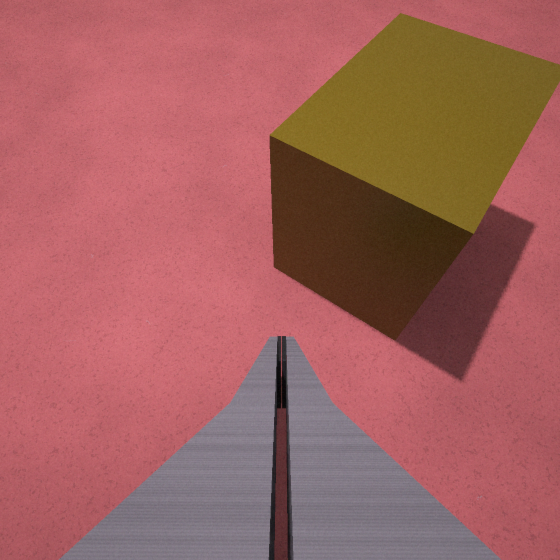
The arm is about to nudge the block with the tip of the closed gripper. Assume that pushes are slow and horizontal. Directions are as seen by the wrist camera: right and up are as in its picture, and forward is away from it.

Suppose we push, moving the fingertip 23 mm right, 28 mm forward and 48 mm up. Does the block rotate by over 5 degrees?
Yes
